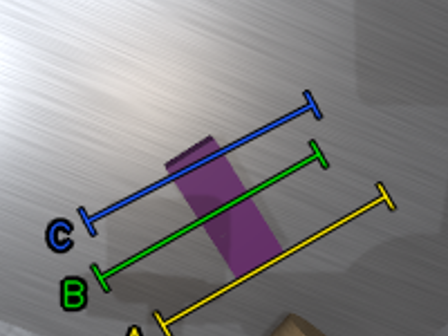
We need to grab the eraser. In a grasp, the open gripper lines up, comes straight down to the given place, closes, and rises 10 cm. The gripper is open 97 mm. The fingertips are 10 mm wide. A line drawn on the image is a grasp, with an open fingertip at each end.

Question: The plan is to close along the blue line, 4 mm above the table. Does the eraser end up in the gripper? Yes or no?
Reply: Yes
